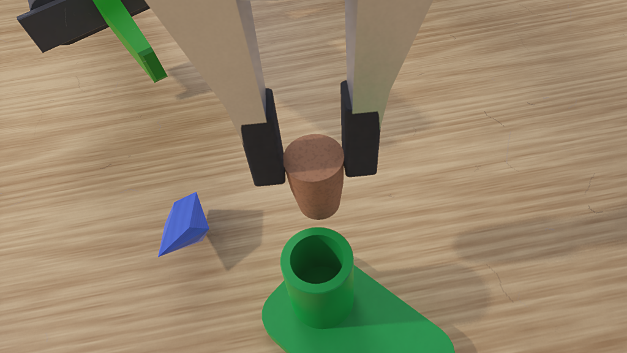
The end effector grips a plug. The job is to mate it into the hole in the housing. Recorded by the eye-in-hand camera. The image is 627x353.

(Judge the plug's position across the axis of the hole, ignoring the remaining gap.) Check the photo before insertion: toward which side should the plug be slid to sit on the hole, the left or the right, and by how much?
The left, 4 mm
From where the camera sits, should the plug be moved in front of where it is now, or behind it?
in front
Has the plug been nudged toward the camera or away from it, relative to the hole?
Away from it
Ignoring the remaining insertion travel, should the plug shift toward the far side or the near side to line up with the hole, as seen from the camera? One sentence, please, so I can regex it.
It should shift toward the near side.
